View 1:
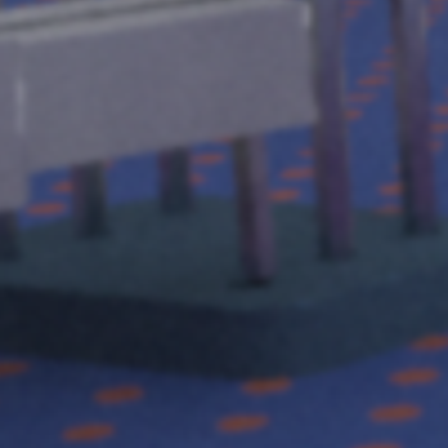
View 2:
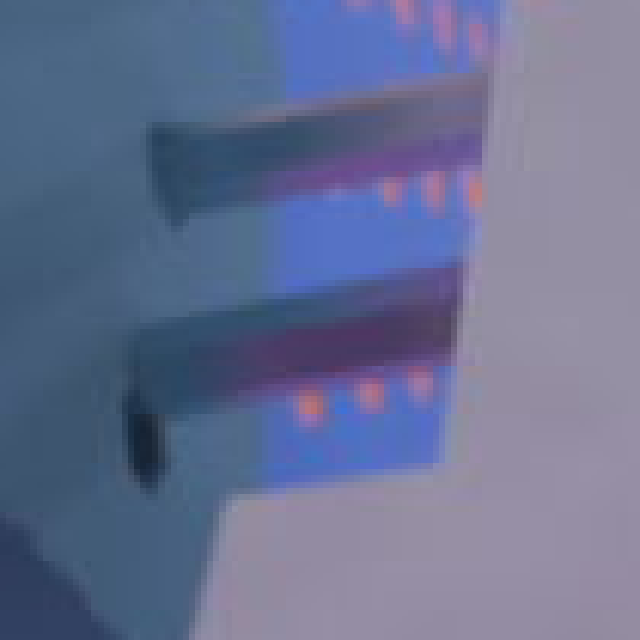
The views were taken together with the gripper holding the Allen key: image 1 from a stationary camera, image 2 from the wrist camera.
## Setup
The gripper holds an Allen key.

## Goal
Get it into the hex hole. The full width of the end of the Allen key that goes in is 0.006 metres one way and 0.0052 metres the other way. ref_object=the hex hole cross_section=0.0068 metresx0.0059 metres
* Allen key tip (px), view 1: (259, 277)
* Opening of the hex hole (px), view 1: (249, 284)
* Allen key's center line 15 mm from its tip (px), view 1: (251, 185)
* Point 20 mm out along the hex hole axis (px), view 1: (241, 160)
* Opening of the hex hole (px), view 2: (146, 437)
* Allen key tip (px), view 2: (147, 374)
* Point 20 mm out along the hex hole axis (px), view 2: (475, 384)
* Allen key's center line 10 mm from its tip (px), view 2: (305, 343)
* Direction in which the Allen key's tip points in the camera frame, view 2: [-0.95, 0.19, 0.23]
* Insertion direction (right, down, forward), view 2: [-0.96, 0.16, 0.21]
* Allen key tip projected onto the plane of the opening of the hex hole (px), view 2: (143, 375)
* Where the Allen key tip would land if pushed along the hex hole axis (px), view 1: (259, 278)
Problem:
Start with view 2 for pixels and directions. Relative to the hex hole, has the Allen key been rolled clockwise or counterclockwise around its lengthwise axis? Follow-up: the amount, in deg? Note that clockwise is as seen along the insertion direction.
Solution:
18° counterclockwise
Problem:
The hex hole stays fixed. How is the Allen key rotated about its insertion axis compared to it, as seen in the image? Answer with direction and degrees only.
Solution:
counterclockwise 18 degrees
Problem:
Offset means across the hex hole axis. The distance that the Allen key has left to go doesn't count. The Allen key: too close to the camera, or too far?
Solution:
Too far
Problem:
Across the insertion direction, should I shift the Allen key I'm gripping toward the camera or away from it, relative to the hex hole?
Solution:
I should shift it toward the camera.
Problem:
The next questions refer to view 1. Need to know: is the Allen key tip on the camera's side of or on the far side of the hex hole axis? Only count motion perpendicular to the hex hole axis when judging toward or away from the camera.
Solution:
Far side
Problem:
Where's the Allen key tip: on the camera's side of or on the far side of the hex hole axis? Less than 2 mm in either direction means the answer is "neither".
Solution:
Far side
